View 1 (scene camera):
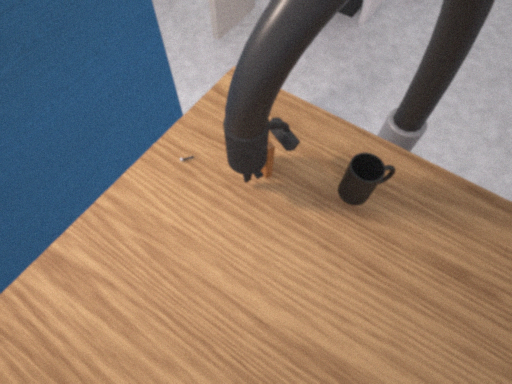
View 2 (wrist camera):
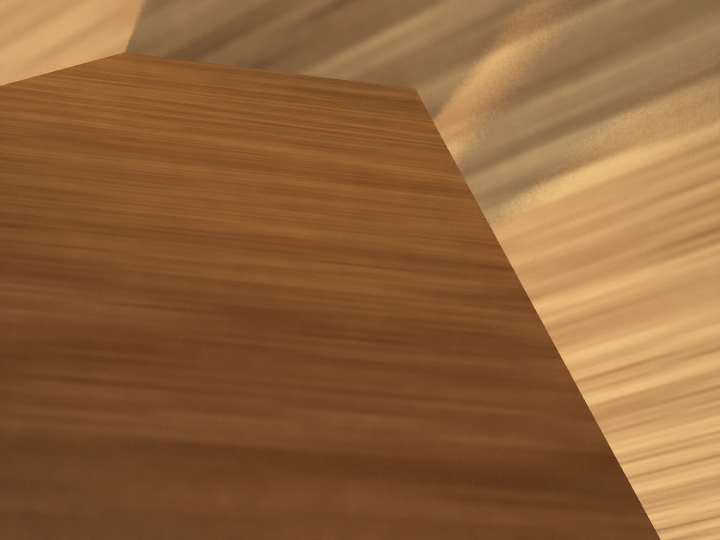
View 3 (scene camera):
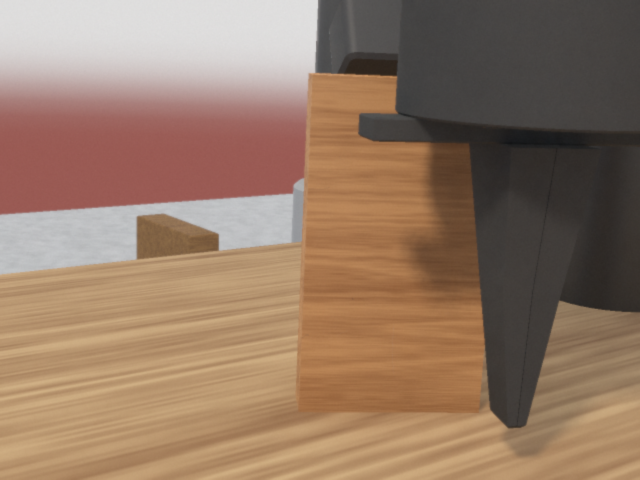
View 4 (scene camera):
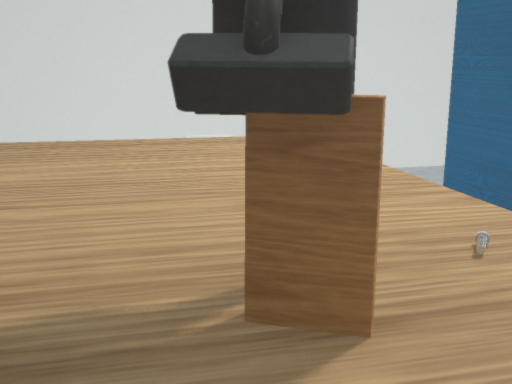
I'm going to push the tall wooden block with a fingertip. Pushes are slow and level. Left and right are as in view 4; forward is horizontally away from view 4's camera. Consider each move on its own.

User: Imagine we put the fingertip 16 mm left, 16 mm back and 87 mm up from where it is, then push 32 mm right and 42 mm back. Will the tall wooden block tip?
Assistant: Yes.

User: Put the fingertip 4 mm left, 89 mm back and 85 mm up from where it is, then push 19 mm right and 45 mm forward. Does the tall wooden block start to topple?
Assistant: Yes
